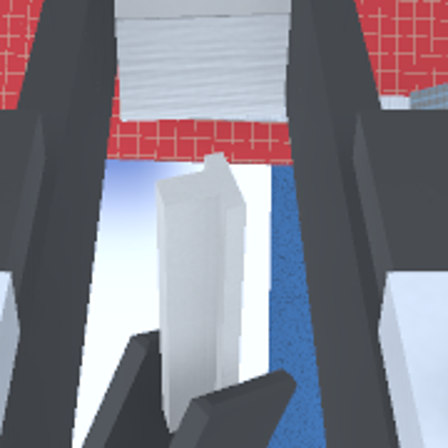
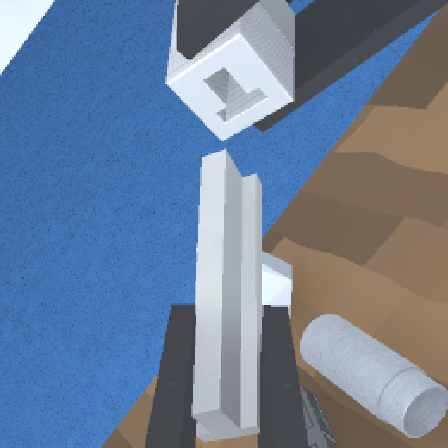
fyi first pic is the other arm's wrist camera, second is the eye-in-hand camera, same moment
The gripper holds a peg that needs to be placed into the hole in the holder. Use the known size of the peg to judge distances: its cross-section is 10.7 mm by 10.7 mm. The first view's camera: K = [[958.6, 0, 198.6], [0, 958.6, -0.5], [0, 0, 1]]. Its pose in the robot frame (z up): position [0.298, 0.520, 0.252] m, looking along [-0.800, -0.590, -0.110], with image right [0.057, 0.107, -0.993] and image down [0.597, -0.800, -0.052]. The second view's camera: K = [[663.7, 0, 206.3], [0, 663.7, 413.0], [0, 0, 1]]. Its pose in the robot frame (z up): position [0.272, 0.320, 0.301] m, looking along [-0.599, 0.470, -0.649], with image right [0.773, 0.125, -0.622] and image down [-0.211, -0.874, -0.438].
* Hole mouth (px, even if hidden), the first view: (197, 67)
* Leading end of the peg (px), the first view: (197, 185)
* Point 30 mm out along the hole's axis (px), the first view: (196, 226)
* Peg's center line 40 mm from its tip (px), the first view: (196, 362)
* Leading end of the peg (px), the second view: (225, 172)
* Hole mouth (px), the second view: (230, 93)
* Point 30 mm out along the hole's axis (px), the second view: (222, 208)
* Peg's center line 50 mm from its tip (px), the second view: (219, 405)
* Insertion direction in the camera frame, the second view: [0.06, -0.91, 0.40]
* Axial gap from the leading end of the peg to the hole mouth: 21.3 mm
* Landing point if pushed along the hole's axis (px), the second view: (230, 93)
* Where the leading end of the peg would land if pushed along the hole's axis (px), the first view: (198, 68)

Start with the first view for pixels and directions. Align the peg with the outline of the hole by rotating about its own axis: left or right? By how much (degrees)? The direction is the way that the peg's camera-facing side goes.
Left, 13°

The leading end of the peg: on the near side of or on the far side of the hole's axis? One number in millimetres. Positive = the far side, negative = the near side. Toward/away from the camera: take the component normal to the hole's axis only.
-0.1

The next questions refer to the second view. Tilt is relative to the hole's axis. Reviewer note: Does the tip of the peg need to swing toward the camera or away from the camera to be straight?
The tip needs to swing 2° toward the camera.

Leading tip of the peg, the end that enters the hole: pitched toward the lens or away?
Away
